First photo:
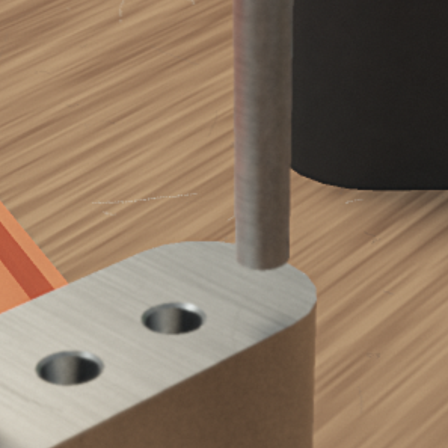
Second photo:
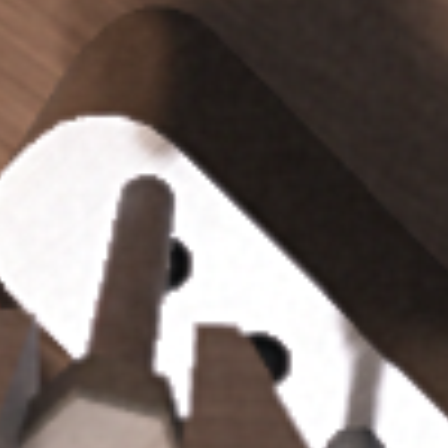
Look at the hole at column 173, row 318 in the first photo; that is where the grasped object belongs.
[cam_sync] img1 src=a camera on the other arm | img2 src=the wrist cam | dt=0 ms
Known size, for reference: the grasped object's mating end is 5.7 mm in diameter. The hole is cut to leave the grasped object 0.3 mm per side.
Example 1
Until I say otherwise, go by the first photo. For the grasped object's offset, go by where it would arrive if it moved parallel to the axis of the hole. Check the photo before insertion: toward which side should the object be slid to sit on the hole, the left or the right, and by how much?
The left, 9 mm
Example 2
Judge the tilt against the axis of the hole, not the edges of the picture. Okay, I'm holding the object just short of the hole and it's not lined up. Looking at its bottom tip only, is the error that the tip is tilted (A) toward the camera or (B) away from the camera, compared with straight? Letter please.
B
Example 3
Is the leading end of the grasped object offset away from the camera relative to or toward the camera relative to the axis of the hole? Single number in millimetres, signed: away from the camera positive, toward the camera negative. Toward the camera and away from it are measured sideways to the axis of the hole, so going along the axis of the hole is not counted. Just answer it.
0
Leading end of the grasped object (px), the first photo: (262, 256)
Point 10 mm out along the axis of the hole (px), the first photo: (171, 234)
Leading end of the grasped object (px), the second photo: (147, 202)
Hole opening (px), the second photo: (160, 263)
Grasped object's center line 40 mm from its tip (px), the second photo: (111, 408)
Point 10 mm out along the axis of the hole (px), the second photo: (147, 305)
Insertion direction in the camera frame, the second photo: [0.11, -0.27, 0.96]
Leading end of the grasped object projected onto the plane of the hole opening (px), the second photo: (156, 175)
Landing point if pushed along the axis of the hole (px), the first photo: (262, 316)
